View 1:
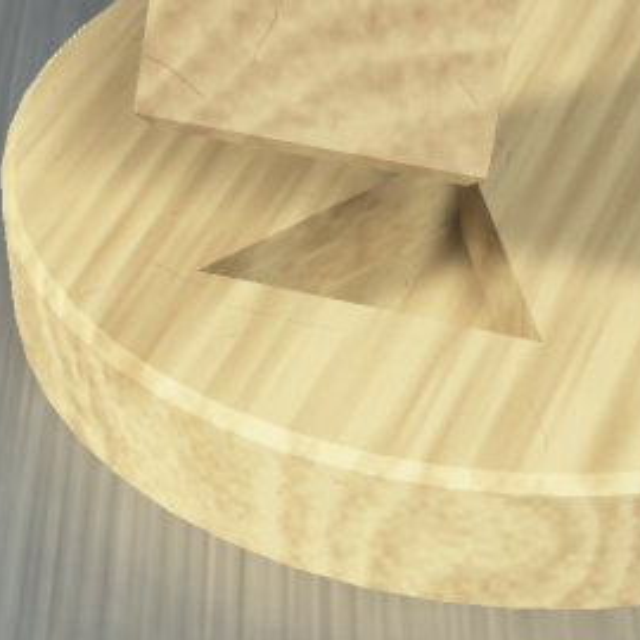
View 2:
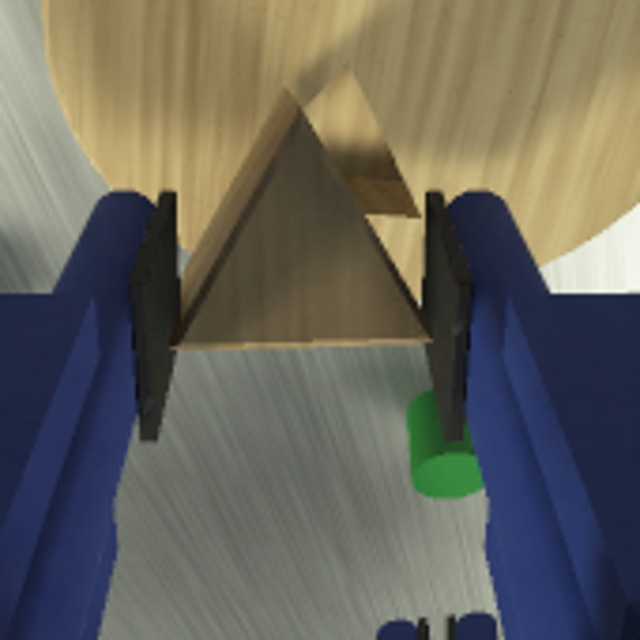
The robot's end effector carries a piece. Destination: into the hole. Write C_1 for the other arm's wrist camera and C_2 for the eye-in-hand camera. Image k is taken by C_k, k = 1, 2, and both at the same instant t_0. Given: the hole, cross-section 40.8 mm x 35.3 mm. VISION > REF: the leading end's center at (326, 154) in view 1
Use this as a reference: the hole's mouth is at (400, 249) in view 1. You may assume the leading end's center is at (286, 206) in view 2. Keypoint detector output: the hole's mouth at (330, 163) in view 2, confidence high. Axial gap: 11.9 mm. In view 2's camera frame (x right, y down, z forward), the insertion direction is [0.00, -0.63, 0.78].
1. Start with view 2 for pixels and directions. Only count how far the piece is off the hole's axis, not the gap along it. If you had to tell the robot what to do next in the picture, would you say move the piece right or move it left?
I'd say move it right.
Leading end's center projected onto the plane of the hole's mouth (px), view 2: (287, 167)
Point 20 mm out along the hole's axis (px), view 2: (333, 232)
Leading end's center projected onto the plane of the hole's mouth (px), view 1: (327, 243)

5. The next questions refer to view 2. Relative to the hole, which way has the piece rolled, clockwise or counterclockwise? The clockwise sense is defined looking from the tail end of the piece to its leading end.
Counterclockwise

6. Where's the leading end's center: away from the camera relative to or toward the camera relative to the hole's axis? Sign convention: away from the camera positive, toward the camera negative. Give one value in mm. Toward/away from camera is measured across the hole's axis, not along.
0.7

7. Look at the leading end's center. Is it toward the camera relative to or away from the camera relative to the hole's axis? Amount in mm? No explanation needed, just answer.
Away, 0.7 mm
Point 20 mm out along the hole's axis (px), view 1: (402, 95)

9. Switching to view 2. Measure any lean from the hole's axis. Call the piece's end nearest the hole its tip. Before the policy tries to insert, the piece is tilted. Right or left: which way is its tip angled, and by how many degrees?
Left, 3.5 degrees

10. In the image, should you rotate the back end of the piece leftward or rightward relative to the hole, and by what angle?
Leftward, 3.5°
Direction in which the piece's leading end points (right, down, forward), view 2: [-0.05, -0.15, 0.99]
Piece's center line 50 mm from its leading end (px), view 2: (301, 264)

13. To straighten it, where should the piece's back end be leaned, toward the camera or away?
It should be leaned away from the camera.

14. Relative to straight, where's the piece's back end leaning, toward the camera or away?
It's leaning toward the camera.
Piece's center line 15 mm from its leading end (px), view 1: (348, 17)
